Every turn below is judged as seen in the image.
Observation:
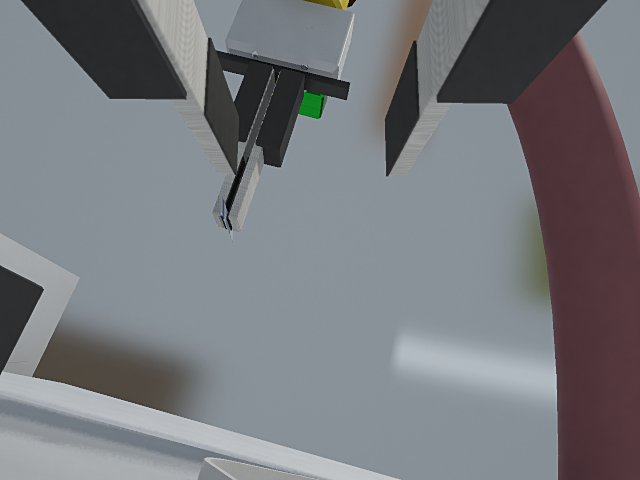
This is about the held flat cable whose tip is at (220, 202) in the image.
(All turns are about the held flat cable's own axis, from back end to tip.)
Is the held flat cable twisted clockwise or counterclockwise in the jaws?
Counterclockwise
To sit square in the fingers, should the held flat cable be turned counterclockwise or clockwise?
Clockwise
